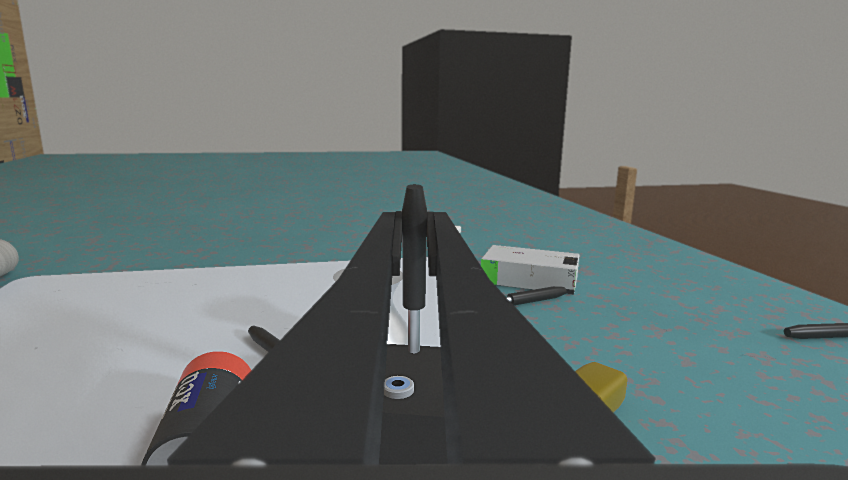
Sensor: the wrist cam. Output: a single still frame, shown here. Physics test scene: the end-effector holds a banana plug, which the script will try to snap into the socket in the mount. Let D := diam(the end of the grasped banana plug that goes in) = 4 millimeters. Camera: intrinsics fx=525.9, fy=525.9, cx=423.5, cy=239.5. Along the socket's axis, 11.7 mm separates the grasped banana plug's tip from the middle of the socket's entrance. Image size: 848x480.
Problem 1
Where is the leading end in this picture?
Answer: [413, 351]
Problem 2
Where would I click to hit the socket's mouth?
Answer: [398, 383]
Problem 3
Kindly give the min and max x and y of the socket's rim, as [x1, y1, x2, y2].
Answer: [391, 379, 404, 386]
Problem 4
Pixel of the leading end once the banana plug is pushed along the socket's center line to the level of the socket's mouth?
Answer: [413, 382]
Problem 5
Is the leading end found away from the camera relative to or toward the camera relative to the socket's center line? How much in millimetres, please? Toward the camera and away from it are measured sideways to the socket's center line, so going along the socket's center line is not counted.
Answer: away, 0.5 mm
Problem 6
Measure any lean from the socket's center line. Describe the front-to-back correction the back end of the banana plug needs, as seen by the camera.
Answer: Leaning away from the camera
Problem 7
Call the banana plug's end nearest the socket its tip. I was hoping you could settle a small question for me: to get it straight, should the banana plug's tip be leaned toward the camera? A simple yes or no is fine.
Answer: Yes
